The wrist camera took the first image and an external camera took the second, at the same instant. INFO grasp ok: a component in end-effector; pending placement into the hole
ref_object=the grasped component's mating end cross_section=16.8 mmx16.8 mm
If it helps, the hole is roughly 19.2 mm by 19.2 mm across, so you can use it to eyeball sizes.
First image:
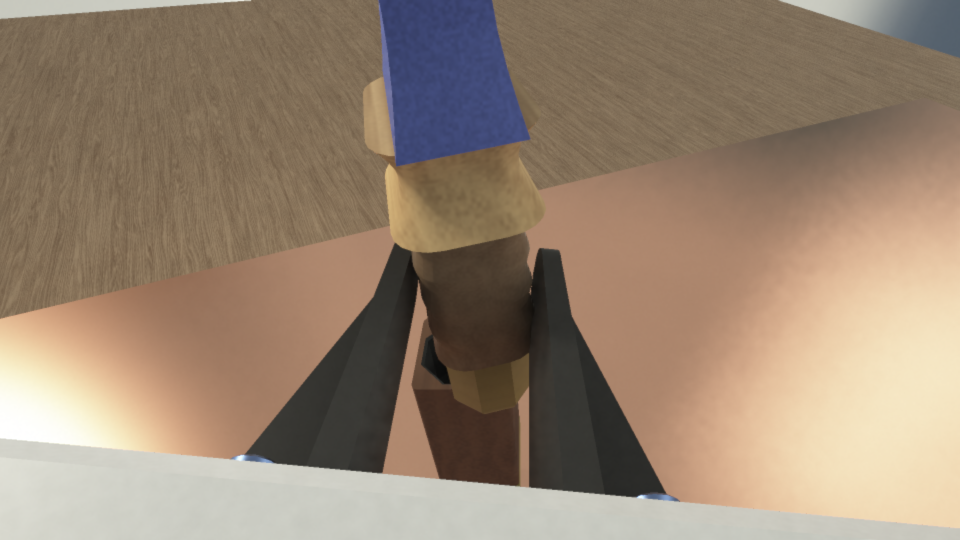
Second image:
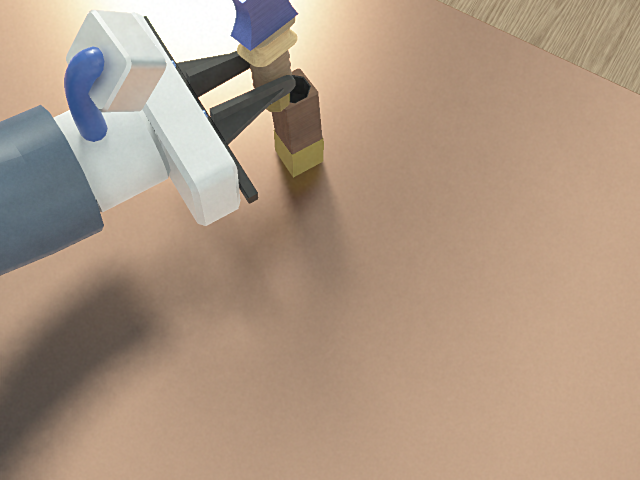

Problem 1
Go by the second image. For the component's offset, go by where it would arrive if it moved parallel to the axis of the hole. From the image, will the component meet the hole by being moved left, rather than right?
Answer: No
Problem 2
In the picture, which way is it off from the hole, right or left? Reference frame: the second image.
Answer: left
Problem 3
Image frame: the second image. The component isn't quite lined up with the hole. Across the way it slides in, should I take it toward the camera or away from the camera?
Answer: away
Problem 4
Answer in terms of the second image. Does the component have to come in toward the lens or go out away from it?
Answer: out
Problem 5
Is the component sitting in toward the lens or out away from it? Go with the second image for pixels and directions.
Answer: in
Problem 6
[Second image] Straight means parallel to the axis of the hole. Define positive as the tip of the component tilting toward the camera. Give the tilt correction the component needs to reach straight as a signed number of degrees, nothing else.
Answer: -2
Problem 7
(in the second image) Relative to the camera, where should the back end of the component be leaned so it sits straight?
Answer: Toward the camera
